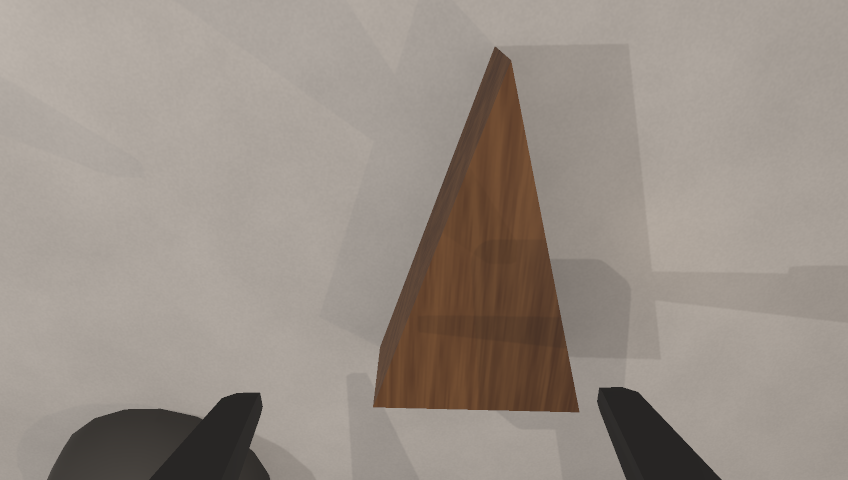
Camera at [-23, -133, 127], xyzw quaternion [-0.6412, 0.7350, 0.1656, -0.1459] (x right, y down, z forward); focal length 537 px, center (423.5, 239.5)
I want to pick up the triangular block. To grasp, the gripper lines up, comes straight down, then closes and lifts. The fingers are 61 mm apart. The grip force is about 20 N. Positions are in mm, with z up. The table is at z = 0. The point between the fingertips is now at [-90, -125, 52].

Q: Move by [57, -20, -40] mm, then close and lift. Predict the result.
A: The fingers miss it, and close on air.
